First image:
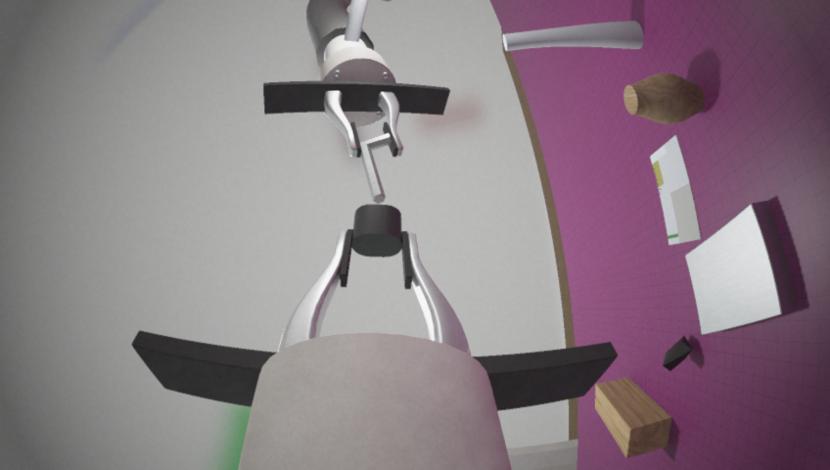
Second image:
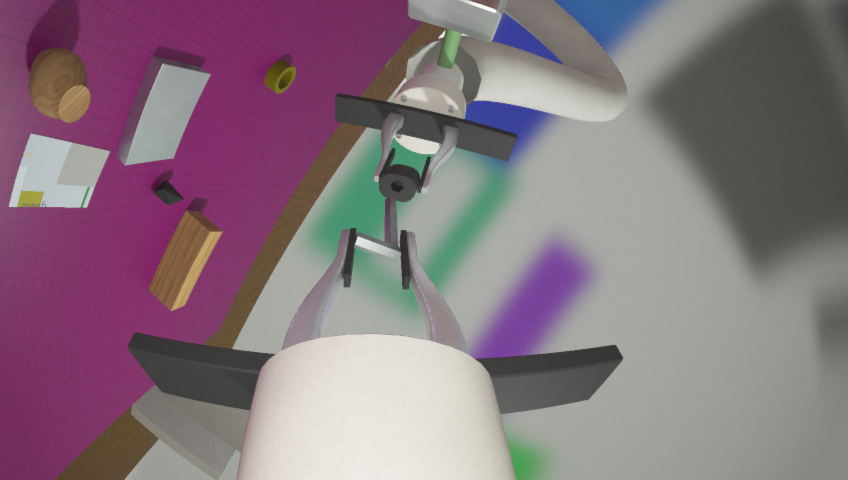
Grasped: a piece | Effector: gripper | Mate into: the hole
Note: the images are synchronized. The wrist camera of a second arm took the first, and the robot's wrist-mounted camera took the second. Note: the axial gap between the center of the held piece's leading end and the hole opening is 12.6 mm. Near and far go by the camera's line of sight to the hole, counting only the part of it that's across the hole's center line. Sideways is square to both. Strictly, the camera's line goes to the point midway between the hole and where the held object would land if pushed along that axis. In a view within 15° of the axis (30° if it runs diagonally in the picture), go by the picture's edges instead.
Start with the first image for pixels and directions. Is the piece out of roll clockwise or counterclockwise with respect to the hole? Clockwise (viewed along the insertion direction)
Clockwise
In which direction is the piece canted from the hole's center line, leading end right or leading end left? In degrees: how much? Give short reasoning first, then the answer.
Leading end at (379, 199)
30 mm back along its center line: (368, 160)
If it were straight, that would be at (381, 159)
The difference has a component of 12.8 px left
At about 1.89 px/mm, that's 12.8 / 1.89 = 6.8 mm
Its tail end leans asin(6.8 / 30) = 13° that way, so its leading end points right
Answer: Right, 13°
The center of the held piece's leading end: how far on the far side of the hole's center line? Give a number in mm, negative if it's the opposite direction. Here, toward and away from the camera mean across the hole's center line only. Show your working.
The first image: leading end at (379, 199), hole at (378, 214)
The second image: leading end at (390, 201), hole at (397, 186)
Let g be the gap along the axis, d the offset away from the first image's camera, and s the offset to the right in the first image
s ≈ 0.0 mm
In the first image it looks 7.1 mm out along the axis: 0.74 g - 0.67 d = 7.1
In the second image it looks 8.1 mm out along the axis: 0.41 g + 0.87 d + 0.25 s = 8.1
Solving: g = 12.6 mm, d = 3.4 mm
Answer: 3.4
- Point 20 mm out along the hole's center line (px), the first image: (379, 183)
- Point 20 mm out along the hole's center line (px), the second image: (388, 201)
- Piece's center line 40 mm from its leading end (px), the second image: (391, 248)
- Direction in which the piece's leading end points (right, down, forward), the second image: [-0.08, -0.57, 0.82]
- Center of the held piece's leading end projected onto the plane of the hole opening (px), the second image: (395, 191)
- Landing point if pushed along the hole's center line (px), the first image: (378, 219)
